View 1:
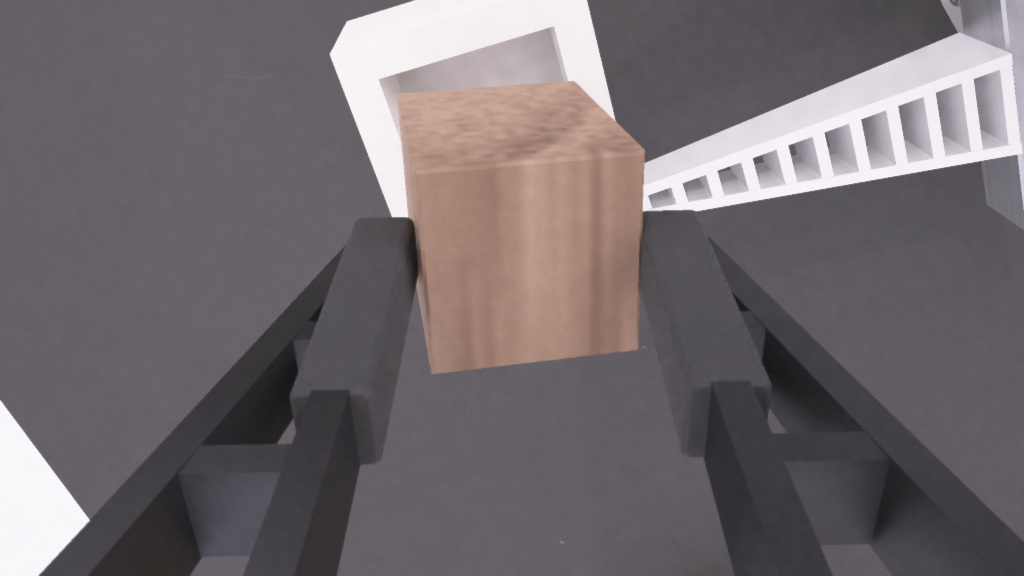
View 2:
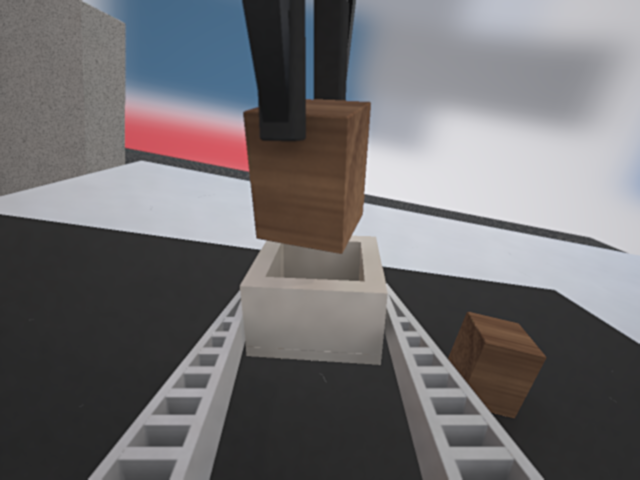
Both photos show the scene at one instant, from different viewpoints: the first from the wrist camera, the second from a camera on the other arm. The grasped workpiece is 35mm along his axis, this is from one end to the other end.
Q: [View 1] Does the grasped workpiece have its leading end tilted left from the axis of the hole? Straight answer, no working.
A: Yes
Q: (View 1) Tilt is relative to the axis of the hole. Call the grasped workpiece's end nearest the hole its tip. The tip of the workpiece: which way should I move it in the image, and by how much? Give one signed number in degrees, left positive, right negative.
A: -7°
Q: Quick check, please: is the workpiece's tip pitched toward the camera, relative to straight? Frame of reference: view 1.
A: No
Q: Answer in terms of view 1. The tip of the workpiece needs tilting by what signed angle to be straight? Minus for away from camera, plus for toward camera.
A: +2°
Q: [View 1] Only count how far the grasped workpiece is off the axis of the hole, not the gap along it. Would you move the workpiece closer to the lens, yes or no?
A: Yes
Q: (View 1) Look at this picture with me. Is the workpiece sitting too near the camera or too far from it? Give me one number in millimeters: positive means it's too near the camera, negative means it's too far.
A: -2.0 mm
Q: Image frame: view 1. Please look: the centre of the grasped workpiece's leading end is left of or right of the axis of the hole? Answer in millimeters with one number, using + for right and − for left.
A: -0.7
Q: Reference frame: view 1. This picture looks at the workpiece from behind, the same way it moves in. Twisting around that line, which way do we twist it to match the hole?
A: Counterclockwise.
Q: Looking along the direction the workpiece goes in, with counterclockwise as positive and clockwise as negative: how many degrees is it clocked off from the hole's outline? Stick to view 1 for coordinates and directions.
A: -14°
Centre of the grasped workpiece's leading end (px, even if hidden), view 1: (490, 171)
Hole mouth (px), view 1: (491, 137)
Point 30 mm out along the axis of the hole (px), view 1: (499, 211)
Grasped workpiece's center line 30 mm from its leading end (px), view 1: (526, 250)
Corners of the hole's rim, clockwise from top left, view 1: (378, 79), (554, 26), (596, 191), (435, 237)
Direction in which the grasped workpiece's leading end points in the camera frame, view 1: [-0.17, -0.43, 0.89]
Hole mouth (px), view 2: (318, 257)
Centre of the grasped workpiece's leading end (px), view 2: (313, 226)
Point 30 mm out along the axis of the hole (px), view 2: (319, 162)
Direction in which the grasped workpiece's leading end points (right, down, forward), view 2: [0.00, 0.87, 0.49]
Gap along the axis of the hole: 9.9 mm
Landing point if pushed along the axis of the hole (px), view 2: (313, 255)
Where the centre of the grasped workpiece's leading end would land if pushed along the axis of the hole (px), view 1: (488, 149)
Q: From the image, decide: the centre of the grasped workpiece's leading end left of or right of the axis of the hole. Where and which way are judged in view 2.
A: Left
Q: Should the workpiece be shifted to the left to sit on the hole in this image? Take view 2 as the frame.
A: No
